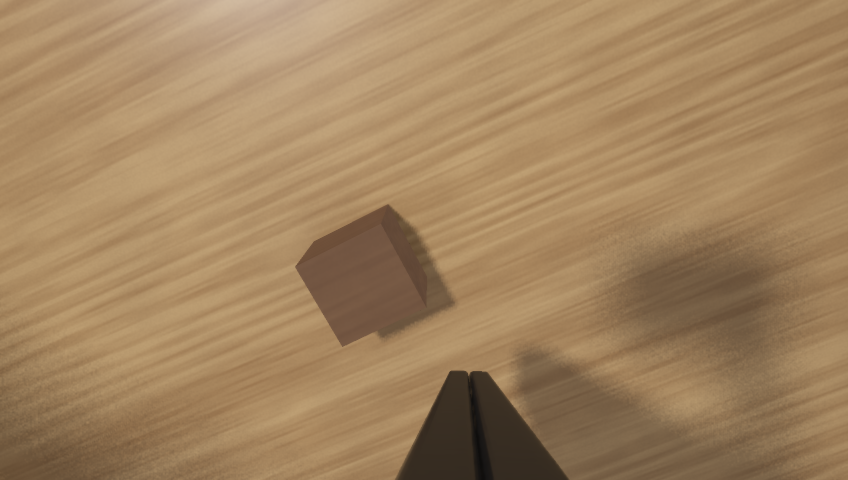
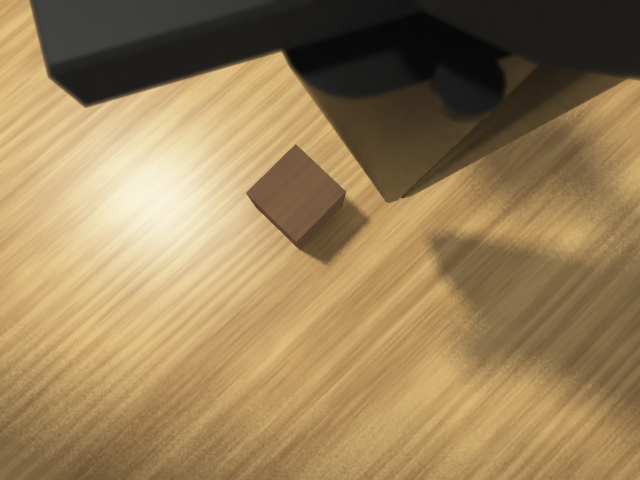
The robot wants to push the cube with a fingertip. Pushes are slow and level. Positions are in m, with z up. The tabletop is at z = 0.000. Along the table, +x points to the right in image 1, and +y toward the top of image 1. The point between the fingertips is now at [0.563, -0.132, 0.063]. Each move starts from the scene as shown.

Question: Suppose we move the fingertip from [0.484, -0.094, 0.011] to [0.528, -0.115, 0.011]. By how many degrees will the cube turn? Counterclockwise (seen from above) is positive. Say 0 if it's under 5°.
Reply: 11

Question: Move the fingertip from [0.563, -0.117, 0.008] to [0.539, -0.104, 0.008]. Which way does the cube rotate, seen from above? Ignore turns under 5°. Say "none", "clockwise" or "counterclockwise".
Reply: counterclockwise

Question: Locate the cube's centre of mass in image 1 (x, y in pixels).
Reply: [366, 272]

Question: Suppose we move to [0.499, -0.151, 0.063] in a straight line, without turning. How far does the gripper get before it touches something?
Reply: All the way

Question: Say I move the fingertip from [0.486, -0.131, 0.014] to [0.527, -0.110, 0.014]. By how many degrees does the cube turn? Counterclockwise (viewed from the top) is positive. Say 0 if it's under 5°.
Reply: -37

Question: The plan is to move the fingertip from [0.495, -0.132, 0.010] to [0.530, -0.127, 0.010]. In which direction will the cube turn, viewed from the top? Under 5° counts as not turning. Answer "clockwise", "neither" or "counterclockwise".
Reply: counterclockwise

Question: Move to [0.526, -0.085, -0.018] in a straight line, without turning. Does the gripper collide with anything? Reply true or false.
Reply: true

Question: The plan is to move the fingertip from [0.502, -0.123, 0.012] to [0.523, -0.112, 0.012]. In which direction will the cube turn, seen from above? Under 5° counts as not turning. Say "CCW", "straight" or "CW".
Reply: CW

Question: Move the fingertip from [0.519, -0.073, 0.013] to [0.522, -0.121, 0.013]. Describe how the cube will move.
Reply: It slides, and turns counterclockwise by about 45° (seen from above).

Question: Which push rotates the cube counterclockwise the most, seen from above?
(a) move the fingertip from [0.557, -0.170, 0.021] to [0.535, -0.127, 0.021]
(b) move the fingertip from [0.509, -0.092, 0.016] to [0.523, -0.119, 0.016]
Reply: (b)

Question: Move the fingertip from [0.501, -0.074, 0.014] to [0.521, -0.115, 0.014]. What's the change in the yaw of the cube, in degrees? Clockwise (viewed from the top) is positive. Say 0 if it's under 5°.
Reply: -28

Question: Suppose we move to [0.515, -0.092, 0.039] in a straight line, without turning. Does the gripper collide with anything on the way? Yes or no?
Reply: No

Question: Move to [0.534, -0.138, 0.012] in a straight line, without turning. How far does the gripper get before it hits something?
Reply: About 0.043 m
